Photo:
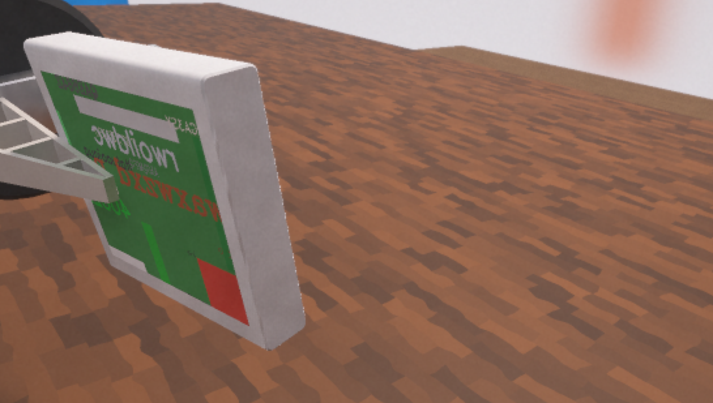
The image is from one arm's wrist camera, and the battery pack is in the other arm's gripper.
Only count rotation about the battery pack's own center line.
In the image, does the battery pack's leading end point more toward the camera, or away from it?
toward
